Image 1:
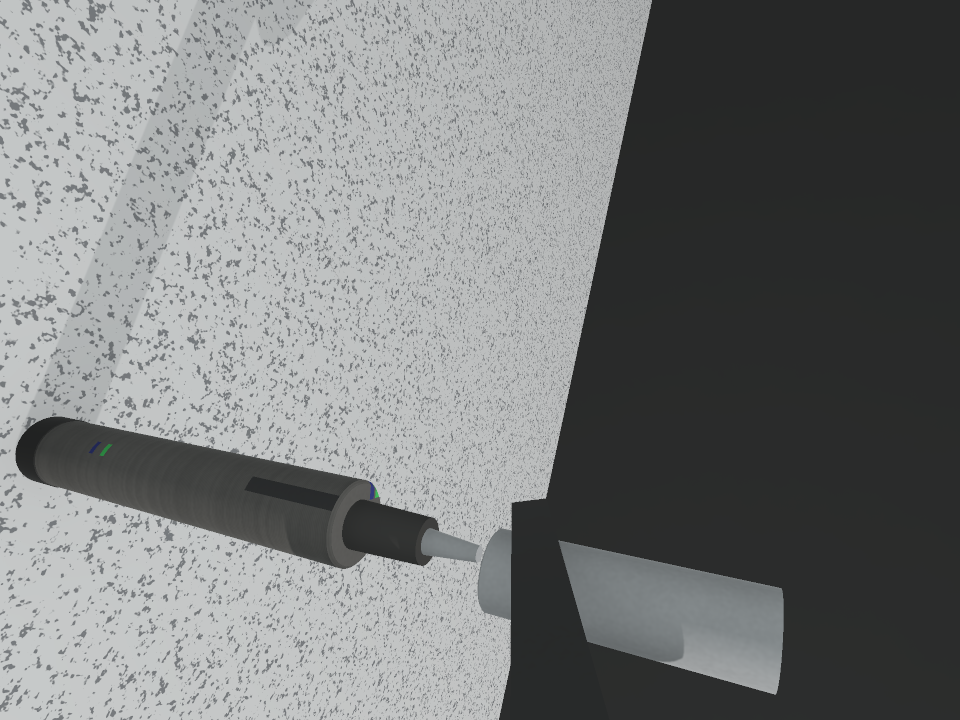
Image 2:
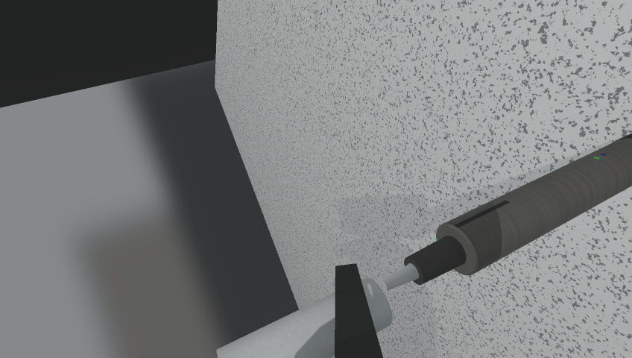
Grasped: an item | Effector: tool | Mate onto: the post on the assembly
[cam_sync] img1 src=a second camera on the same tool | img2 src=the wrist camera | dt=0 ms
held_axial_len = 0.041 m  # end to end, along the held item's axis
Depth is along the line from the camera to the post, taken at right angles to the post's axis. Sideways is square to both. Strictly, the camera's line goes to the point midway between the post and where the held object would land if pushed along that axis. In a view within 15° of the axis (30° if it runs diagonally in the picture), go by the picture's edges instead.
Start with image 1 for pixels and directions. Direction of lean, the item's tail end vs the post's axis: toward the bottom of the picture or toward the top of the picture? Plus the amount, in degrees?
Up, 0.4°
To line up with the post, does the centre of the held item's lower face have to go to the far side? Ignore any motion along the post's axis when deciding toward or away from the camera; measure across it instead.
Yes
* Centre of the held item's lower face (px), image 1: x=493, y=569
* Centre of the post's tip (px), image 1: x=479, y=554
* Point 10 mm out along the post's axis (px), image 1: x=535, y=568
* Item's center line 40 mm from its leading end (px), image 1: x=772, y=638
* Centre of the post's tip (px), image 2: x=384, y=286
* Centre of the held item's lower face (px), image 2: x=378, y=300
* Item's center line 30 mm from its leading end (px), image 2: x=270, y=355
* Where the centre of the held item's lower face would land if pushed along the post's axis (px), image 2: x=390, y=294
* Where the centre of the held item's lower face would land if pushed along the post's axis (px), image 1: x=471, y=564
